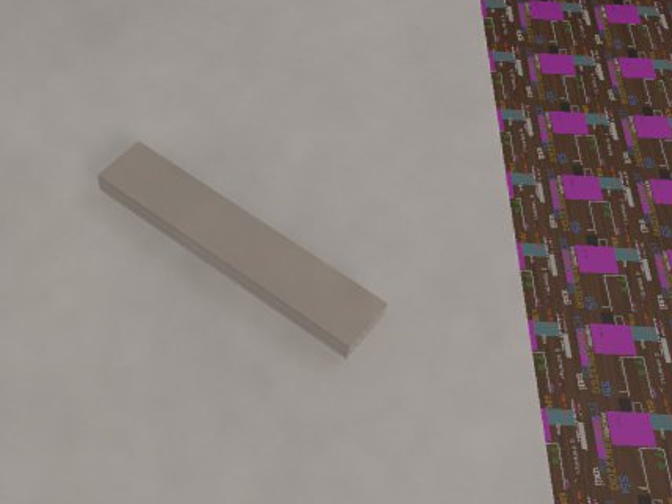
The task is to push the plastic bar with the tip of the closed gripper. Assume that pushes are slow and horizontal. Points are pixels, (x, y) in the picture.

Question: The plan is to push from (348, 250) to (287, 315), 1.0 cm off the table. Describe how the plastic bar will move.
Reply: It slides, and turns clockwise by about 25° (seen from above).
